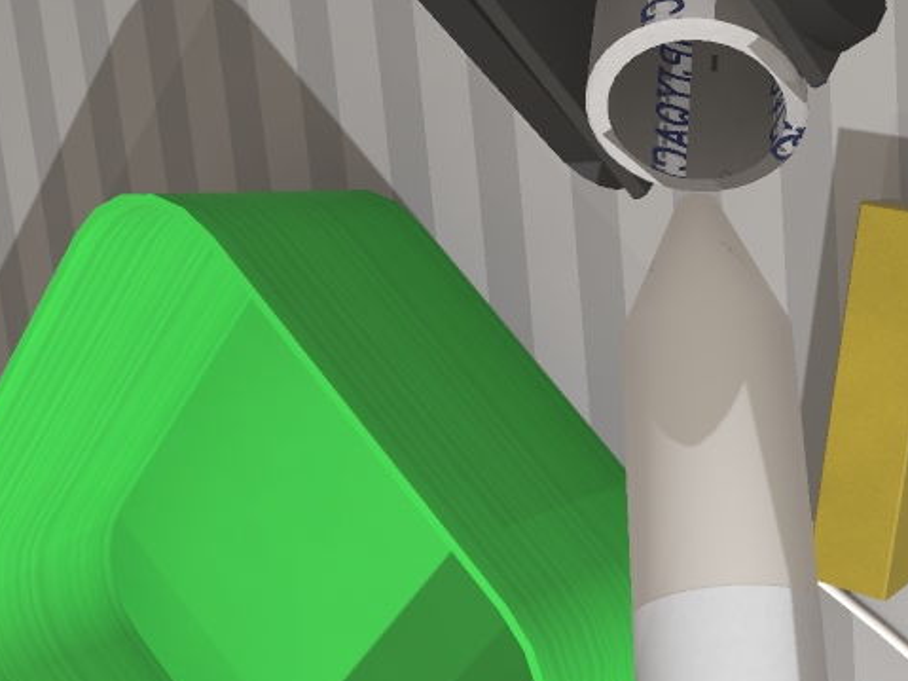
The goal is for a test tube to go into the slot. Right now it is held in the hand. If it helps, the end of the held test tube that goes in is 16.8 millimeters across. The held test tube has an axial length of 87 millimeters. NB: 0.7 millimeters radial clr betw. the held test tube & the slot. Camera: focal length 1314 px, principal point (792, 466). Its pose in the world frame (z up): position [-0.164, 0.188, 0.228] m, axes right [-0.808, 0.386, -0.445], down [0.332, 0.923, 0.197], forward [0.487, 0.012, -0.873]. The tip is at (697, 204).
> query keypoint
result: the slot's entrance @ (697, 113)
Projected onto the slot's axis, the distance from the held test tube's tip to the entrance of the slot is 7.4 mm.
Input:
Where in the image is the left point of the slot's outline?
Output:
(607, 107)

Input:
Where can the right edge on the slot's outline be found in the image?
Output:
(786, 119)

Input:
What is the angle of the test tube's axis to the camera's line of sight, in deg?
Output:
56

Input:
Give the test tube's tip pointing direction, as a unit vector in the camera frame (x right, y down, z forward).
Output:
[-0.09, -0.92, 0.37]

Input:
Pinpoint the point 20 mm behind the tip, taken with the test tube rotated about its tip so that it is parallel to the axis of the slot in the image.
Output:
(689, 359)

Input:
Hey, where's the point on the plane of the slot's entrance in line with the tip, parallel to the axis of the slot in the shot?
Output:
(699, 153)

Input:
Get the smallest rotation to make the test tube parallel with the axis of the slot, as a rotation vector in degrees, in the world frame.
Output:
[12, -2, 2]

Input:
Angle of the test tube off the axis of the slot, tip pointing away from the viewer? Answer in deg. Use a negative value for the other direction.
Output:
-11

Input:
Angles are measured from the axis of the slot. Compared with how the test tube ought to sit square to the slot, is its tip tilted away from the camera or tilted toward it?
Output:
Toward it

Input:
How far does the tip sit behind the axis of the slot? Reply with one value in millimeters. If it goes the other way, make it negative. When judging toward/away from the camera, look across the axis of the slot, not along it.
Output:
5.4

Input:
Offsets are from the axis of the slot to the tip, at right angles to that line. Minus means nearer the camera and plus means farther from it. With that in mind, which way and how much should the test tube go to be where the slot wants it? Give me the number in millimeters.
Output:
-5.4 mm

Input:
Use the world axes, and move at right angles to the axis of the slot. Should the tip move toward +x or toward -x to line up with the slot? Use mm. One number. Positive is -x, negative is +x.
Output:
3.2

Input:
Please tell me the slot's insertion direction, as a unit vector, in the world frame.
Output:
[0.00, -0.76, -0.65]

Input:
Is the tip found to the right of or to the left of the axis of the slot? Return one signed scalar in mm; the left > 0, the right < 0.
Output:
-0.5

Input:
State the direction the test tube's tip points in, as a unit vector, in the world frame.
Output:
[-0.05, -0.88, -0.47]
